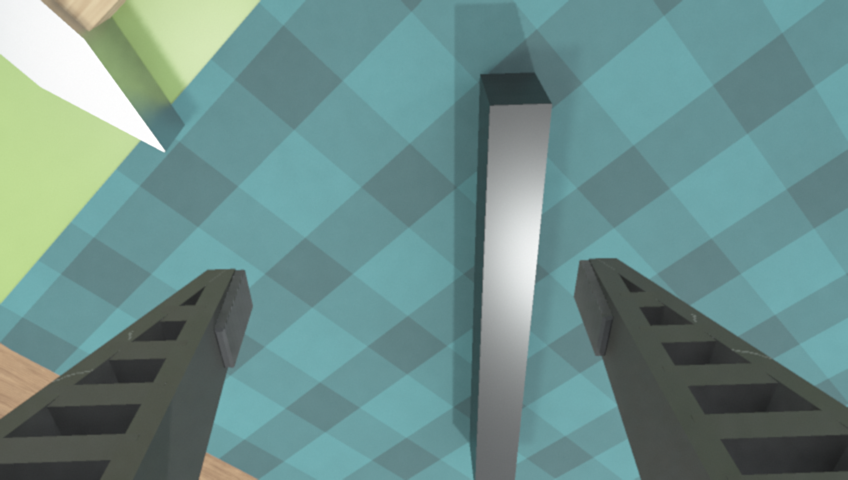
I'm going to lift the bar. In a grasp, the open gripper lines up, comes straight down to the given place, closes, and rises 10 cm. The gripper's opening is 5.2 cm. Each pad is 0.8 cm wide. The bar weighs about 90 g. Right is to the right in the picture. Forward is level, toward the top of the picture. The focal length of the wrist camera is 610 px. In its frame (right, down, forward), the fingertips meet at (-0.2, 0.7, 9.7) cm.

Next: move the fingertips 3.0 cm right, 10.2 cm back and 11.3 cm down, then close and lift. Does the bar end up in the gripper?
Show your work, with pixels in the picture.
Open fingertips: (421, 309) and (548, 305)
Their height above the table: 0.9 cm
Way in: clear.
The fingers overlap it by 1.9 cm from their tips.
Width at the pads: 1.8 cm
Once gripped, the pads press on it head-on.
Weight: about 90 g
Center of mass: (499, 319), 0.2 cm horizontally from the middle of where it's gripped
The pads can hold that.
Answer: Yes

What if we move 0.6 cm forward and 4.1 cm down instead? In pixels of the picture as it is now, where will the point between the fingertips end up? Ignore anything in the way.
(409, 139)

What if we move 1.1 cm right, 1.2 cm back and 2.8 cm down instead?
(464, 244)
